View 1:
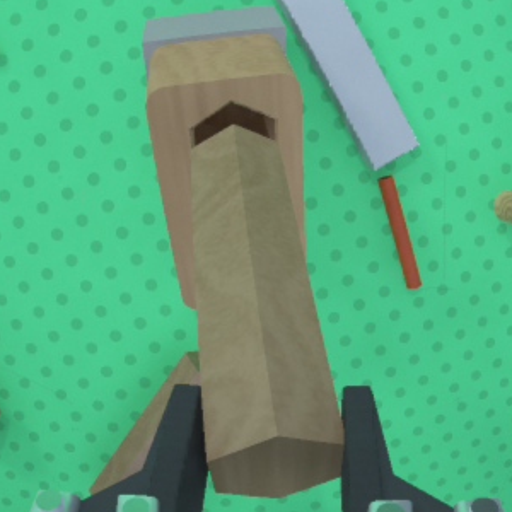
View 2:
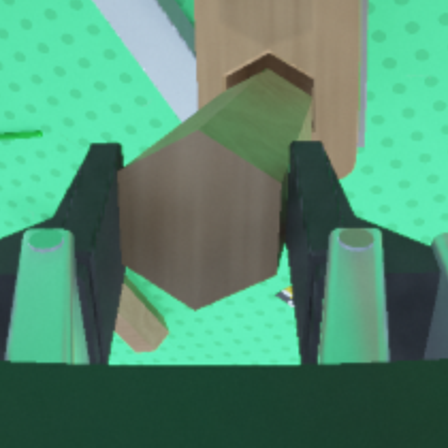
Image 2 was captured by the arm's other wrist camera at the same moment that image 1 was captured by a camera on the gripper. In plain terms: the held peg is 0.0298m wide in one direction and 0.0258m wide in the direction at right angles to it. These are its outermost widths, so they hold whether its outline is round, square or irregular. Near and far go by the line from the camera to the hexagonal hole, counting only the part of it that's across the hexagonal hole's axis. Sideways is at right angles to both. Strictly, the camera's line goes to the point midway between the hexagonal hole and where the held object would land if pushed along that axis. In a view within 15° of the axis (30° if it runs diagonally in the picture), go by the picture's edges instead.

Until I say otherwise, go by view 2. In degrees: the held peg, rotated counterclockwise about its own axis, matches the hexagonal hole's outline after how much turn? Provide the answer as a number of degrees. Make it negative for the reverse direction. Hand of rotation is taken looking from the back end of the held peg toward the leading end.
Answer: 2
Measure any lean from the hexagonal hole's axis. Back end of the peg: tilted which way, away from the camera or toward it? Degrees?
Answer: Toward the camera, 6°
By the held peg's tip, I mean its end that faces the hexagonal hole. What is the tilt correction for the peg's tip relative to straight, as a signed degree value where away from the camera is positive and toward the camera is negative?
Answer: -6°
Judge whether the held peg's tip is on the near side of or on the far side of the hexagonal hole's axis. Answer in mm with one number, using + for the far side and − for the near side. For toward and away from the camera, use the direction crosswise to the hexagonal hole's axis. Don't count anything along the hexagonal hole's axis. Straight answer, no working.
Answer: 0.6
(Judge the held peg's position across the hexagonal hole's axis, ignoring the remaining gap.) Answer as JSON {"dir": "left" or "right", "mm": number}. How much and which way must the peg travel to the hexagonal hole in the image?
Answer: {"dir": "left", "mm": 1.9}
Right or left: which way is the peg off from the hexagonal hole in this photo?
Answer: It's off to the right.
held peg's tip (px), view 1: [235, 166]
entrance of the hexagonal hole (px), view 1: [235, 145]
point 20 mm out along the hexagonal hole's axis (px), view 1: [242, 177]
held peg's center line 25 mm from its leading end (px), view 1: [242, 220]
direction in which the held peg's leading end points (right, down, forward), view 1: [-0.17, -0.71, 0.69]
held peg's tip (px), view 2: [266, 121]
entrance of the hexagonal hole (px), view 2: [268, 103]
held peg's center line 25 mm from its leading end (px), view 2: [254, 137]
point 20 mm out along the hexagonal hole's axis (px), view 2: [258, 120]
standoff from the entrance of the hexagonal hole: 15.2 mm
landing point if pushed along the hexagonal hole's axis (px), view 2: [273, 108]
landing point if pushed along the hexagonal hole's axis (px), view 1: [231, 142]
